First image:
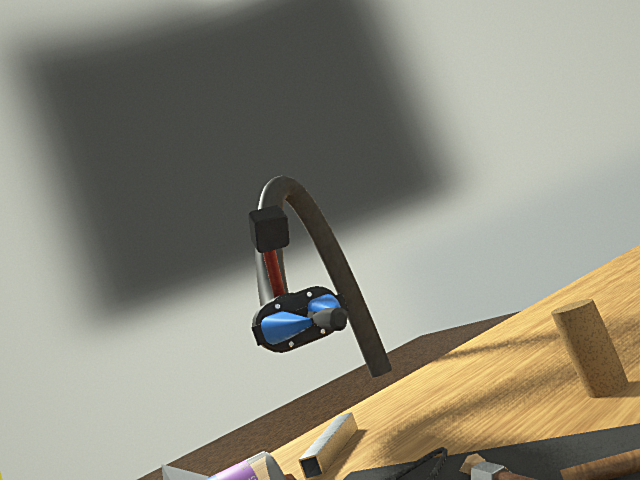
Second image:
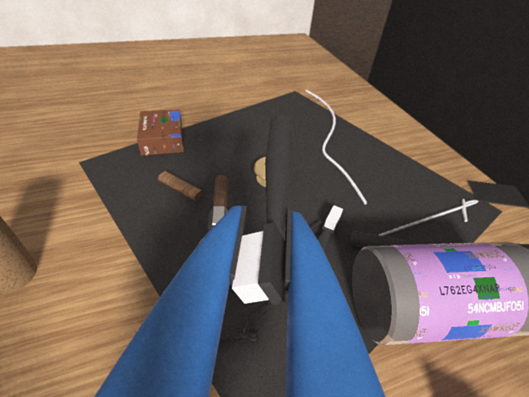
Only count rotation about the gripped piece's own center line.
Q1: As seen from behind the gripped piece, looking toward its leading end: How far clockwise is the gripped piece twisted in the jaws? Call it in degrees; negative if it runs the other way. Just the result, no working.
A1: -27
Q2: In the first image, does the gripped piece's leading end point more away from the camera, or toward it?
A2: toward
